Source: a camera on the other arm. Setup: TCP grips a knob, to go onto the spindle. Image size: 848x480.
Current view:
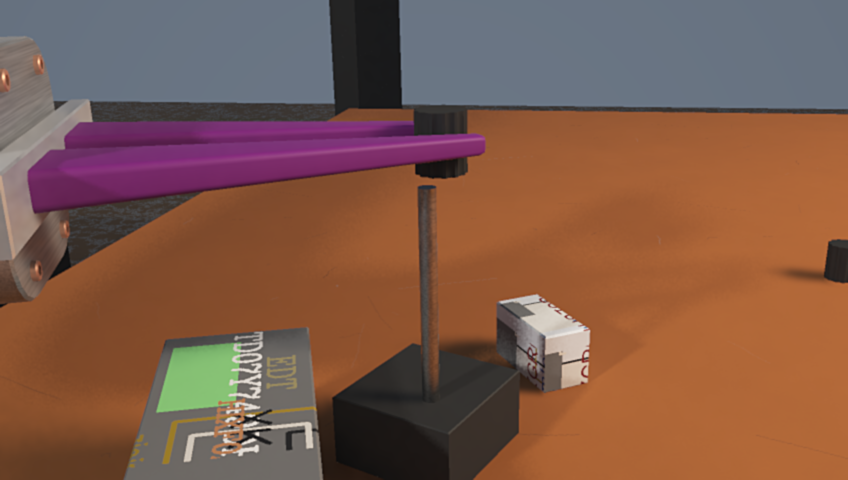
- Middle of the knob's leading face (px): [441, 172]
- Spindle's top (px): [426, 187]
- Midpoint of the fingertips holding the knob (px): [473, 137]
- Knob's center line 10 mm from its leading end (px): [440, 135]
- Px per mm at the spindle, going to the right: 3.7
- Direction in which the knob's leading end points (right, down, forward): [0.02, 0.95, 0.31]
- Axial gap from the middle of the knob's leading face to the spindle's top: 3.8 mm
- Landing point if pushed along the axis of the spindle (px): [441, 186]

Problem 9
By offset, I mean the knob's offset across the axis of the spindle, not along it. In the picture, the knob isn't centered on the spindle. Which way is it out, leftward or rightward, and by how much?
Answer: Rightward, 4.0 mm
